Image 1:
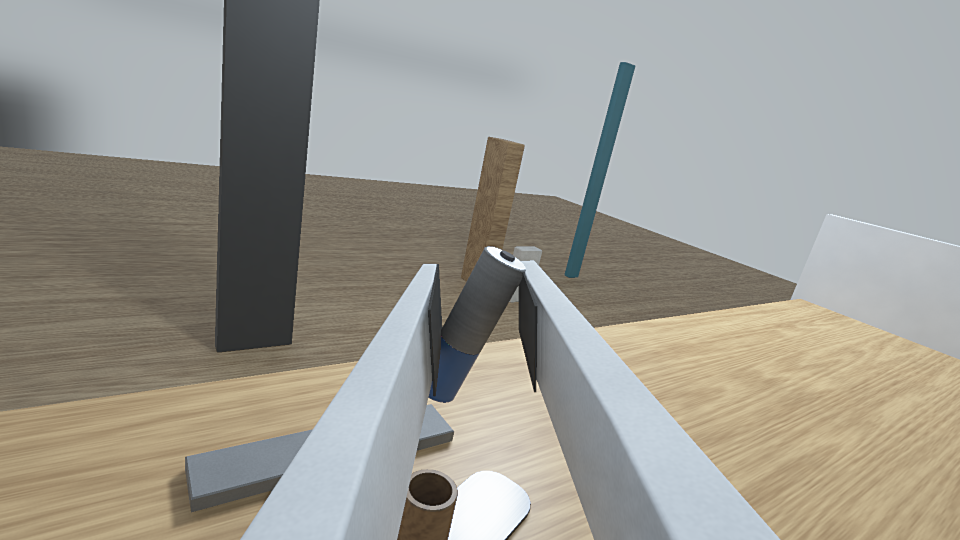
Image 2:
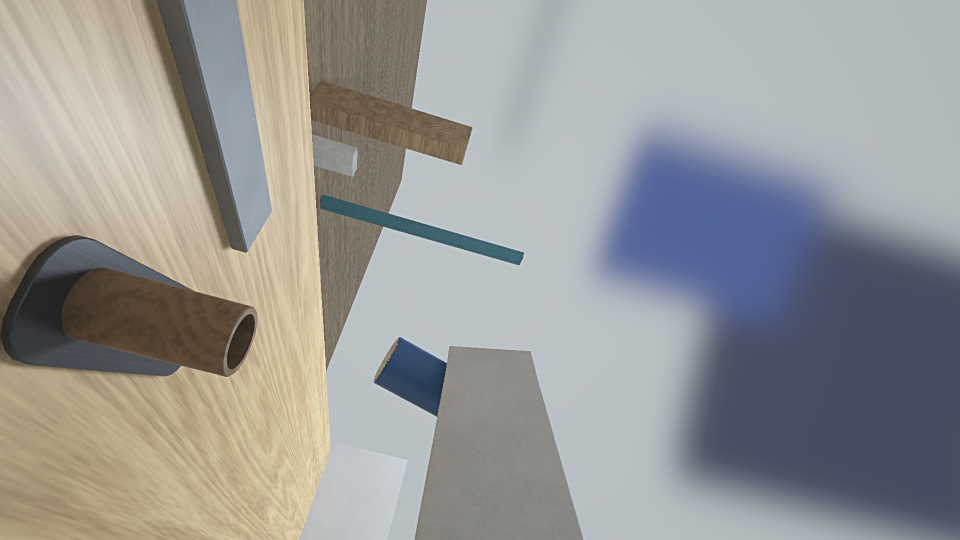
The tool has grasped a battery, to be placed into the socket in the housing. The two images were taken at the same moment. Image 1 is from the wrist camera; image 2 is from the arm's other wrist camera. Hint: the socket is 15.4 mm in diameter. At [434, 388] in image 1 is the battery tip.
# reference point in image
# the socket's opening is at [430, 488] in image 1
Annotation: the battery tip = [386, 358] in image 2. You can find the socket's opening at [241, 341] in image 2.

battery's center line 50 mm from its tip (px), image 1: [506, 258]
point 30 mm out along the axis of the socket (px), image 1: [445, 416]
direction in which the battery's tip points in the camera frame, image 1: [-0.45, 0.85, 0.28]
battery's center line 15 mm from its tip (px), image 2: [432, 384]
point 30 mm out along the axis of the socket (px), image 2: [350, 369]
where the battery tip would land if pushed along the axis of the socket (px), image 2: [246, 322]
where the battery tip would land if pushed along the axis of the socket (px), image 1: [416, 482]
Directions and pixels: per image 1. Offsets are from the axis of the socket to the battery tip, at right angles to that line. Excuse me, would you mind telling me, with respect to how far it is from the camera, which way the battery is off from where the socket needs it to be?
Too far from the camera
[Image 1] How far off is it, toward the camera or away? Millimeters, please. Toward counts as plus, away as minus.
-1.5 mm
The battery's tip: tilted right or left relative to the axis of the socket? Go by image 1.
left
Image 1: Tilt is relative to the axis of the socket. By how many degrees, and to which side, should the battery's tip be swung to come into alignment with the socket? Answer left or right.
16.0 degrees, right
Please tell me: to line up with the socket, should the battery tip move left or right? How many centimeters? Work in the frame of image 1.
right, 0.51 cm
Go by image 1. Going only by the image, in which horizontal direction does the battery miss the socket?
Leftward
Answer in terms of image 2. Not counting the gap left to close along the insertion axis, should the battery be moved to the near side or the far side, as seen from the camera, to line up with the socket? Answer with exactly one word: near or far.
far
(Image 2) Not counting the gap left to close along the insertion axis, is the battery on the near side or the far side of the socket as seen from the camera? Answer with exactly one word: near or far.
near
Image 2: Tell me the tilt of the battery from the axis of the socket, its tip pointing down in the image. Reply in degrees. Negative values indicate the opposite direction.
-13.6
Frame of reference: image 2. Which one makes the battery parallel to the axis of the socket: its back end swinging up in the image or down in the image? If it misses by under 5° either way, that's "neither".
up
